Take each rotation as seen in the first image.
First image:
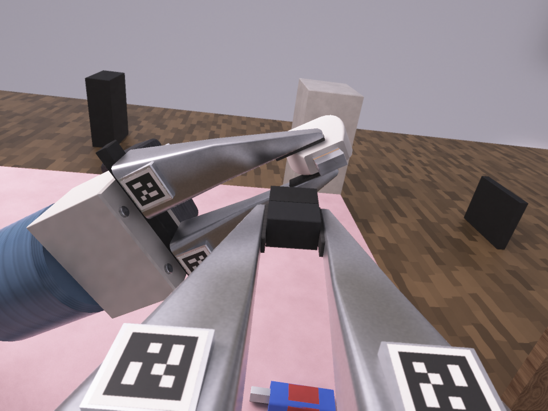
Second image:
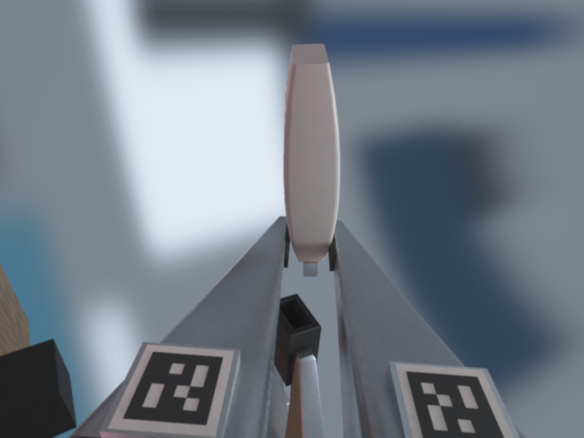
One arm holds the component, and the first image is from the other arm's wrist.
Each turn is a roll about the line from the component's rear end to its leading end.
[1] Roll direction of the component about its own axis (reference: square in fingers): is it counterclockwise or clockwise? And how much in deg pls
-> clockwise, 3°
